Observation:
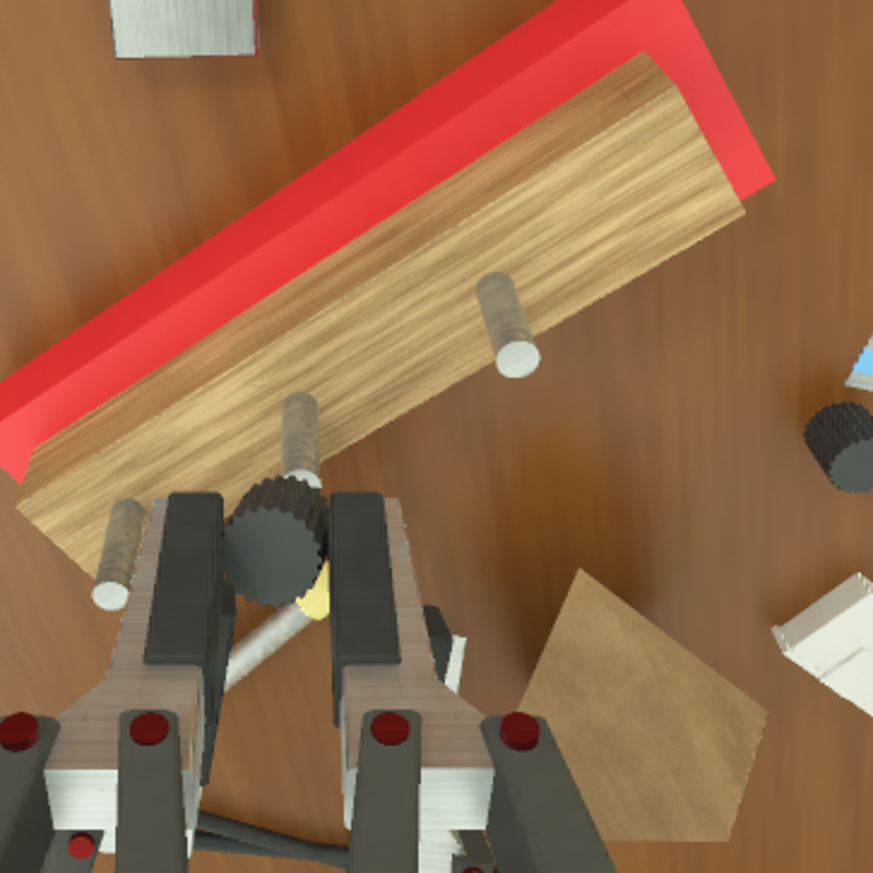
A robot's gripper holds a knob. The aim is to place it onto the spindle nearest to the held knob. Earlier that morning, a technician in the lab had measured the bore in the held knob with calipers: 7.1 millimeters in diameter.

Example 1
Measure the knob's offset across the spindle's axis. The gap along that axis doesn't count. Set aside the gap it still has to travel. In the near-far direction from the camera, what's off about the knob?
It's too near the camera.
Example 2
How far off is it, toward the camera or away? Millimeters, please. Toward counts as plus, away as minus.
+2.7 mm
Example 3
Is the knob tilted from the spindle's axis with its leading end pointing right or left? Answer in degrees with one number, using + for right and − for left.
+9
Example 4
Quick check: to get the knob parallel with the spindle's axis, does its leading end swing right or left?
Left
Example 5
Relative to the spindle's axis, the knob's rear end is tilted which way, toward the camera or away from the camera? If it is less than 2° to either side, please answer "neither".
Toward
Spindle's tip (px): (300, 486)
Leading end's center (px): (285, 521)
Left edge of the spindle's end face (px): (280, 486)
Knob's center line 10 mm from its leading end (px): (274, 544)
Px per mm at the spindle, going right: 5.9
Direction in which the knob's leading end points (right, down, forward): [0.15, -0.23, 0.96]
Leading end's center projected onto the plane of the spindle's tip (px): (286, 473)
